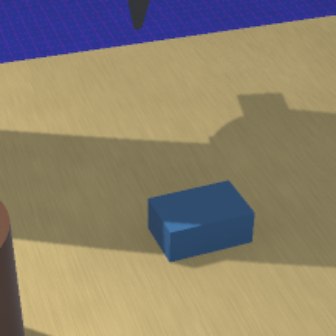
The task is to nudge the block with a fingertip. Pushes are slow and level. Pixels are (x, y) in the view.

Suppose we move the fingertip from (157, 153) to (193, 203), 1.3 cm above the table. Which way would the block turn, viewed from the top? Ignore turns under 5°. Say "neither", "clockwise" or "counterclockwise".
neither
